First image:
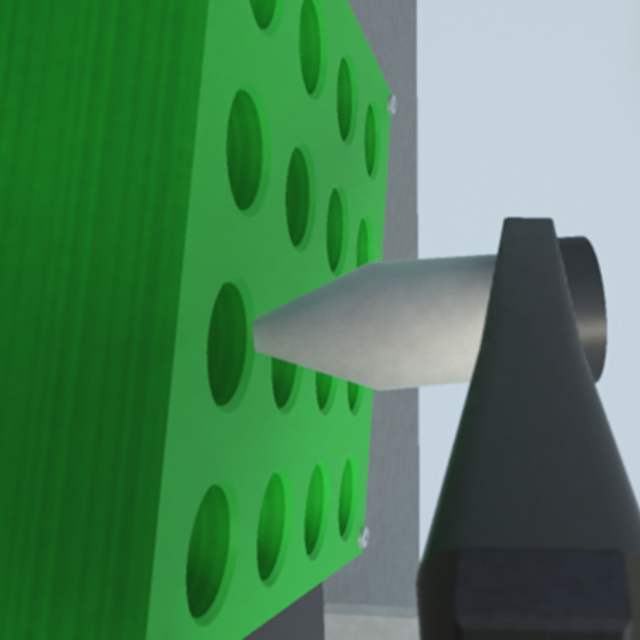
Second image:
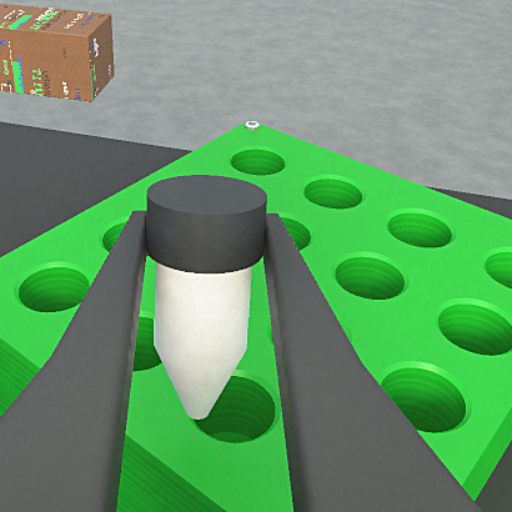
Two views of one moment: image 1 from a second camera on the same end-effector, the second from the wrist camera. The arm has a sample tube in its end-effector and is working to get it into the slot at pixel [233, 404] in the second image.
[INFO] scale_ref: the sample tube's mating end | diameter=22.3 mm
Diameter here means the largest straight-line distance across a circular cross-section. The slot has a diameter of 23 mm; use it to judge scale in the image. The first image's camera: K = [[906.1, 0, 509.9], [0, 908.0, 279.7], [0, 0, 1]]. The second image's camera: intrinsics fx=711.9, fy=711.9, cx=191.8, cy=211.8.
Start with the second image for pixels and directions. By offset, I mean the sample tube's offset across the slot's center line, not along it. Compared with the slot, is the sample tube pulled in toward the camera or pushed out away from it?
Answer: Pulled in
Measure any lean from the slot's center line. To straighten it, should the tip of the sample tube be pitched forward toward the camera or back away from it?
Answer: The tip should be pitched back away from the camera.
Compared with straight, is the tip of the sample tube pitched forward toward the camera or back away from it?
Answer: The tip is pitched forward toward the camera.
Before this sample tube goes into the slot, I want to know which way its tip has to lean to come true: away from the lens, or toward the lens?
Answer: Away from the lens
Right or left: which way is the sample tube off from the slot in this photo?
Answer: It's off to the left.
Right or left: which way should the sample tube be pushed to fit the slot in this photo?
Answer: It should be pushed to the right.
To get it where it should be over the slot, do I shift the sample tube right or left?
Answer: right
